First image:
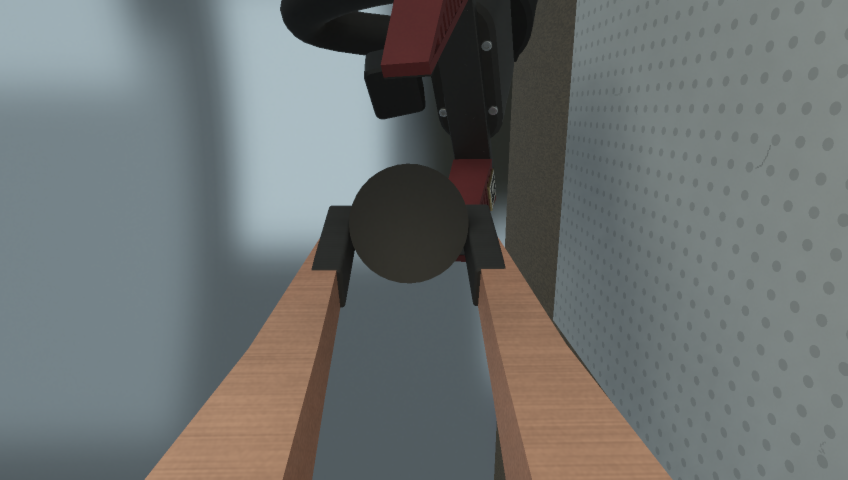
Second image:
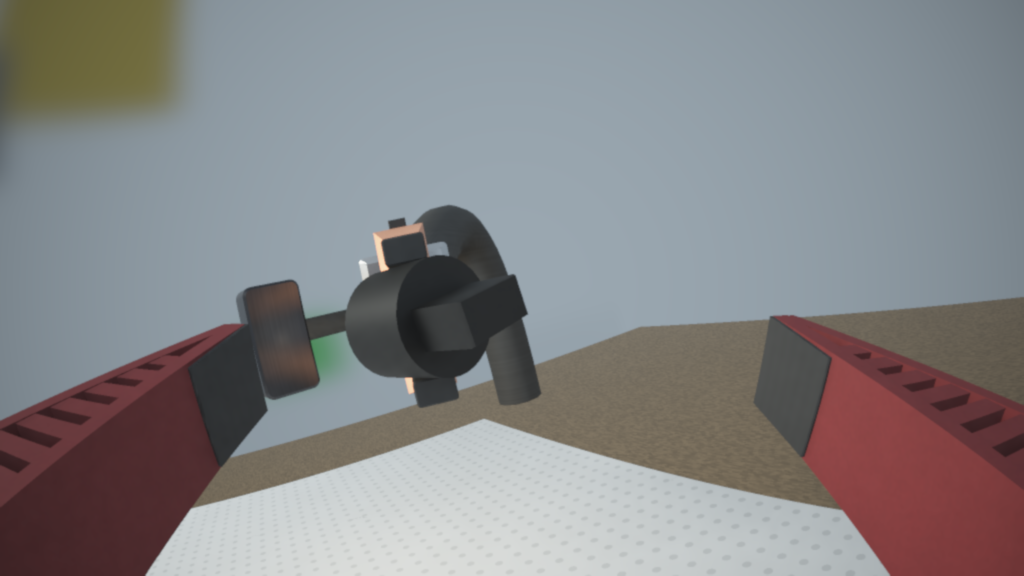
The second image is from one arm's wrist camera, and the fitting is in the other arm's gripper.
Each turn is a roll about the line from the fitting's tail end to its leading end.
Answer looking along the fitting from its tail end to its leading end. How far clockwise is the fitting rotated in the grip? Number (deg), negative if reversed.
9

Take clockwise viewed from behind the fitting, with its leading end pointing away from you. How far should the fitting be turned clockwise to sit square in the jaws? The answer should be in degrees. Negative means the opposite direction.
-9

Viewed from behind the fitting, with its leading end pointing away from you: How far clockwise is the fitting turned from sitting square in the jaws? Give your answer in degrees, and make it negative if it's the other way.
9

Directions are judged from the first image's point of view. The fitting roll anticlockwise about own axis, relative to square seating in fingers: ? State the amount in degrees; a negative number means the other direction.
-9
